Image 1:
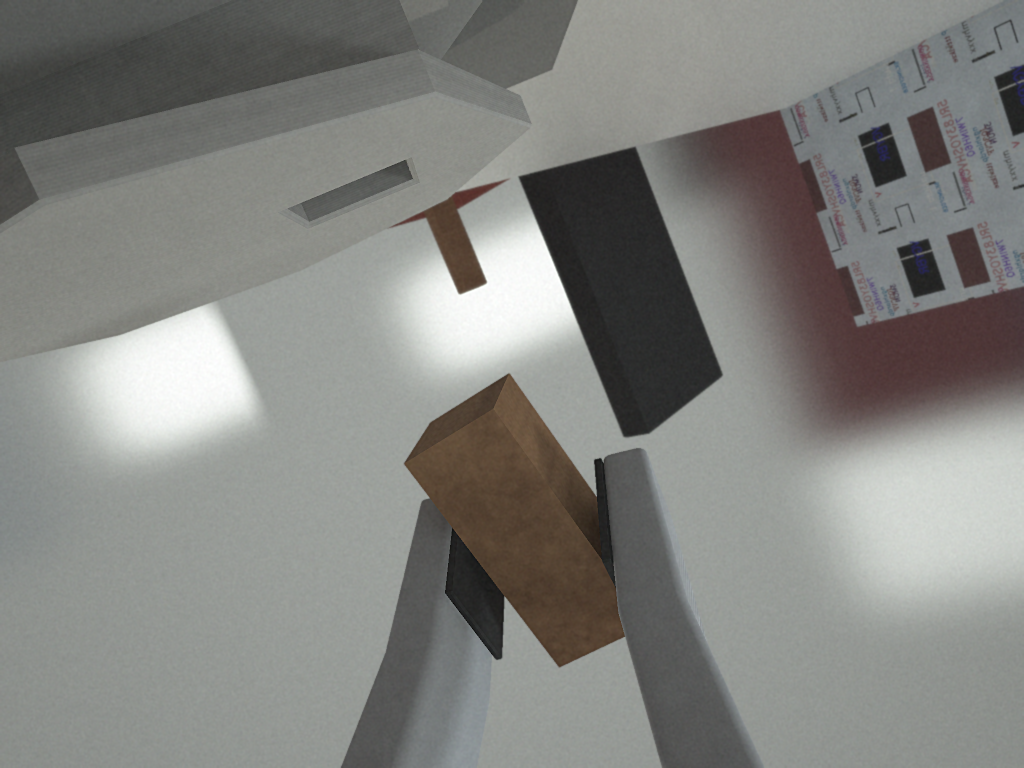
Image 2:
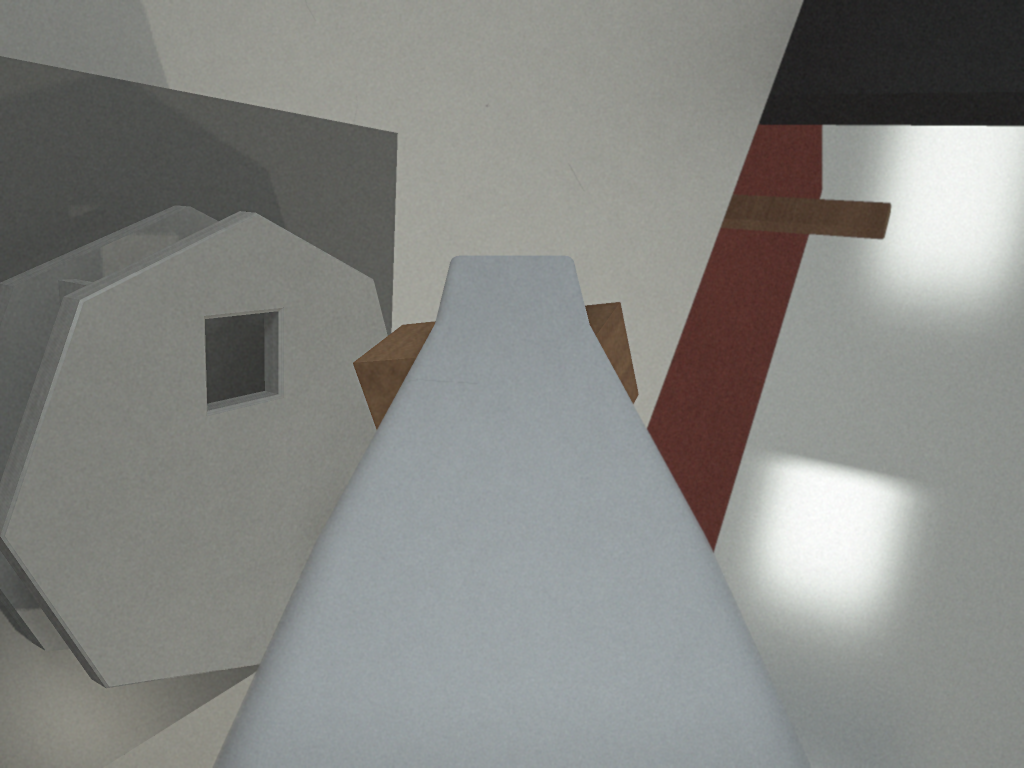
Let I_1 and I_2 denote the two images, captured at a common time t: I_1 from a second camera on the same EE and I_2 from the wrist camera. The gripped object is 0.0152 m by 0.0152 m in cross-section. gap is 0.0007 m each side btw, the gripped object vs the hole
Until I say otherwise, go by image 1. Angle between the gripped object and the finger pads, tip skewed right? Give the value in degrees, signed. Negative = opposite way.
-16
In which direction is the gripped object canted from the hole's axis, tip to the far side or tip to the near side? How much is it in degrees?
Near side, 4°
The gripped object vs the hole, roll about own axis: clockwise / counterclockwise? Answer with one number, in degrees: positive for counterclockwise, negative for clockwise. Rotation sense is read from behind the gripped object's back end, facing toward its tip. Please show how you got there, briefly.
Across its tip, its midline runs from [417, 441] to [501, 389]
Matched to the hole, that would run from [415, 446] to [502, 385]
So it's rolled about 17° counterclockwise
Final answer: 17
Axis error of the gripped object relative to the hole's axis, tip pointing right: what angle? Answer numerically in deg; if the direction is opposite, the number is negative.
-13
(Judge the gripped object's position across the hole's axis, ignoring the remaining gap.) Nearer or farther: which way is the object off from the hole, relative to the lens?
Farther
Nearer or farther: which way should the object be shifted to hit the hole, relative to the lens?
Nearer
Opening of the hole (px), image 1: [355, 196]
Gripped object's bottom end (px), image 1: [458, 416]
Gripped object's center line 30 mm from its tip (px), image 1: [573, 573]
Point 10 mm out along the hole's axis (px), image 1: [384, 264]
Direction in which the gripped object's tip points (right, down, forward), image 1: [-0.57, -0.80, -0.19]
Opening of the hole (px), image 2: [246, 359]
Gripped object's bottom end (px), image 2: [393, 385]
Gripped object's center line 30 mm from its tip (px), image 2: [561, 374]
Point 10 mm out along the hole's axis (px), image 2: [285, 368]
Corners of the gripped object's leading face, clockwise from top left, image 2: [352, 362], [402, 324], [428, 404], [383, 448]
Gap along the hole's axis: 33.6 mm
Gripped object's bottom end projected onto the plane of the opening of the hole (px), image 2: [251, 353]
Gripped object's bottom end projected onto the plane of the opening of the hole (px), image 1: [363, 194]
